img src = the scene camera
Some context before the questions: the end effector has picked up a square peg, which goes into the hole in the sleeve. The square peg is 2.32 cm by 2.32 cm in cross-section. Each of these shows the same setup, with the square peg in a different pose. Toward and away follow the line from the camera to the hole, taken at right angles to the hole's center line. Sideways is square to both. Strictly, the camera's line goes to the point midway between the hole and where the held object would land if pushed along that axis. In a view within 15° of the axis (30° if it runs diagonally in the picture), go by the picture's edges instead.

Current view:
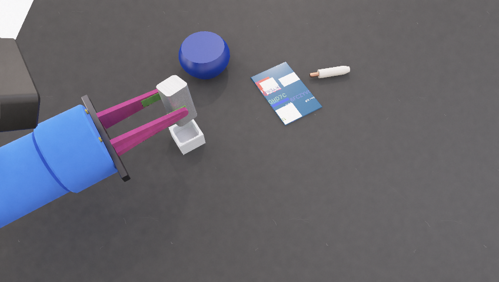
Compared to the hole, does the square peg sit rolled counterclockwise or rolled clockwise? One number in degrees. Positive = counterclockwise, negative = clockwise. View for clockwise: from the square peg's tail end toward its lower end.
11
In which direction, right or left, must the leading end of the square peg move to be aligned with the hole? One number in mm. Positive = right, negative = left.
-2.2
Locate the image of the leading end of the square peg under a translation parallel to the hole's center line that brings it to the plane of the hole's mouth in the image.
(187, 130)

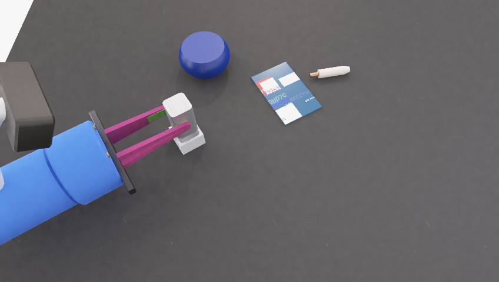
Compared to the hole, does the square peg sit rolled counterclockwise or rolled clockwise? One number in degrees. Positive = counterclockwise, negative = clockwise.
0
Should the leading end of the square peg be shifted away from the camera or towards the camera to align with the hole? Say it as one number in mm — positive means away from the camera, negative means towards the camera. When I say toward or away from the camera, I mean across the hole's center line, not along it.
0.0
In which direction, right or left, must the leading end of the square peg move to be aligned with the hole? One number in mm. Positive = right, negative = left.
0.0
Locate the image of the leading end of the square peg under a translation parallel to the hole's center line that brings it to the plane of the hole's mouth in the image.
(185, 130)

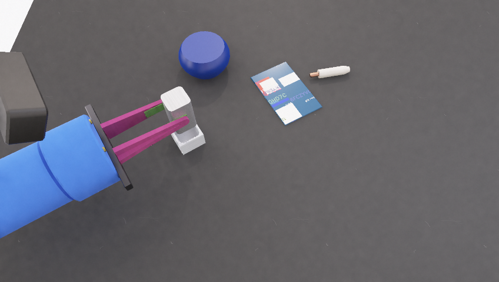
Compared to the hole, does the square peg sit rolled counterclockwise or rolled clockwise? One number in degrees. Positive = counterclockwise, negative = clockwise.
0
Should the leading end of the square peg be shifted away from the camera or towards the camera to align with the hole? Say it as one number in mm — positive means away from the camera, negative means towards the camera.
0.1
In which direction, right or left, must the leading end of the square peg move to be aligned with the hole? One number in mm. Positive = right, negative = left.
0.0
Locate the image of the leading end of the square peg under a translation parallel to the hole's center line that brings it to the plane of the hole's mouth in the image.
(185, 130)

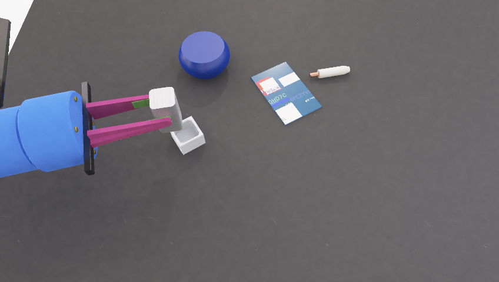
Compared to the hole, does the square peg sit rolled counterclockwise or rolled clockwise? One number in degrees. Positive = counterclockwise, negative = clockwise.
-22
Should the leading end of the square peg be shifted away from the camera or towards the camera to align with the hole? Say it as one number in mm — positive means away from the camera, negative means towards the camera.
0.3
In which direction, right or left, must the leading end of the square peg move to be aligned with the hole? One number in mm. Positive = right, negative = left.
11.7
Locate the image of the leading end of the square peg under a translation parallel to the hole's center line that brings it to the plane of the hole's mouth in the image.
(175, 134)

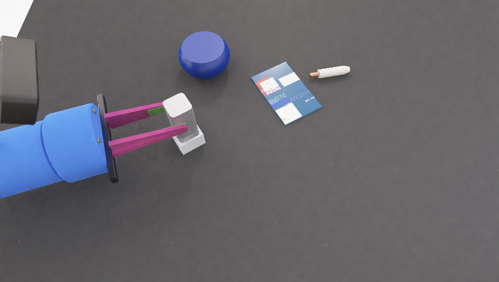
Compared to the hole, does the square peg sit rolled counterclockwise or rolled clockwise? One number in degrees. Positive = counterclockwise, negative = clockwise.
0
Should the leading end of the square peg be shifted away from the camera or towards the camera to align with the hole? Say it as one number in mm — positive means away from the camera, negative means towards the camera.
-0.1
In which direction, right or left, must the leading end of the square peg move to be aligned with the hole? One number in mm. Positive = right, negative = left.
0.0
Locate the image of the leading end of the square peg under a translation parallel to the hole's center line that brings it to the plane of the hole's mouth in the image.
(185, 130)

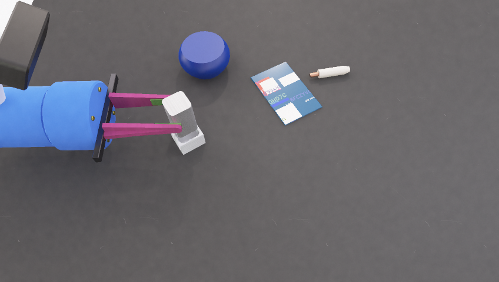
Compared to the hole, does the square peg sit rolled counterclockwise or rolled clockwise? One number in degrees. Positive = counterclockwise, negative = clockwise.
0
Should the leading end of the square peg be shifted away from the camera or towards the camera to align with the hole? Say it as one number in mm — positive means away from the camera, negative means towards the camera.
0.0
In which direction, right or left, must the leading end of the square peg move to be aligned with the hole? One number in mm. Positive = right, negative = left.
-0.1
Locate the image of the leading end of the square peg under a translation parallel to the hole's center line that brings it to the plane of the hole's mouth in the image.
(185, 130)

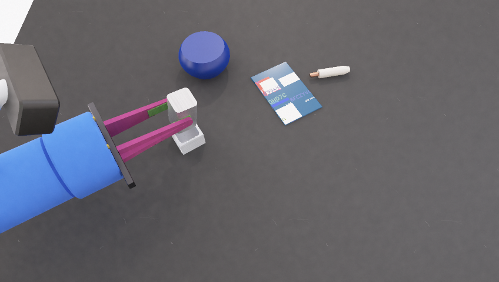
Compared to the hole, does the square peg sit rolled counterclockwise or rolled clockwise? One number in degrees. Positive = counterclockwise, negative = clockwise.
0
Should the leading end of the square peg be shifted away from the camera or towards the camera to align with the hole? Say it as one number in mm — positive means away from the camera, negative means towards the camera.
-2.2
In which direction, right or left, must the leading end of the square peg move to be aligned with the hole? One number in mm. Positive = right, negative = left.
0.4
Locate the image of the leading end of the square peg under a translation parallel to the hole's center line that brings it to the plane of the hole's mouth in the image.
(184, 129)

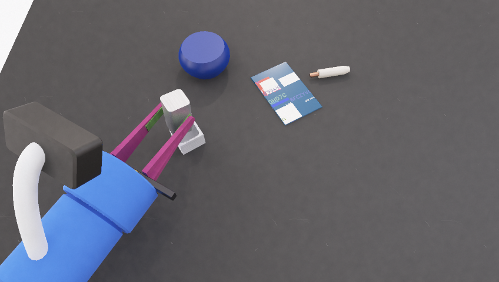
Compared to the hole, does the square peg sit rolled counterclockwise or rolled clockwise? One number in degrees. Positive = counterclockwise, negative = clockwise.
0
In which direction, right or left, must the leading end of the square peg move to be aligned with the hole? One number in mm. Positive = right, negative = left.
4.3
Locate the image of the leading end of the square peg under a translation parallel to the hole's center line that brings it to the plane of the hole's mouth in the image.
(181, 131)
